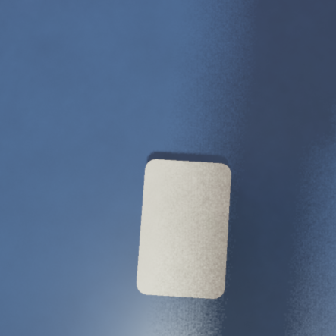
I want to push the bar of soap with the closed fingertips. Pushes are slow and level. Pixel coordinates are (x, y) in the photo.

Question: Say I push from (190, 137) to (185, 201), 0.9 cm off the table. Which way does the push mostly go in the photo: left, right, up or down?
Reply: down

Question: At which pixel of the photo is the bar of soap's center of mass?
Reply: (184, 228)

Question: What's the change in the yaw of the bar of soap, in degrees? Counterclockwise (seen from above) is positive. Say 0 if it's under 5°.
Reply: 0
